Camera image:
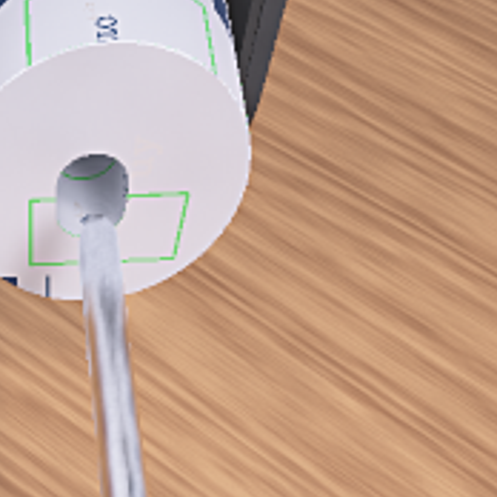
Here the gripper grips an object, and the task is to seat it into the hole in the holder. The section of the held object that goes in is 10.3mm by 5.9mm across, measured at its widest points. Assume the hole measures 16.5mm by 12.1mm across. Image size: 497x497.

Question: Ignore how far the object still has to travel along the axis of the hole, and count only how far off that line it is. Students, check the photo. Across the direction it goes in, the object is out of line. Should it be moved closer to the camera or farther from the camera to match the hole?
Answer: Farther

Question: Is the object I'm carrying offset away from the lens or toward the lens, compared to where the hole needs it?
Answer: It's offset toward the lens.

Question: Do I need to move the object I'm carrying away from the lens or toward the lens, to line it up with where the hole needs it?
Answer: I need to move it away from the lens.
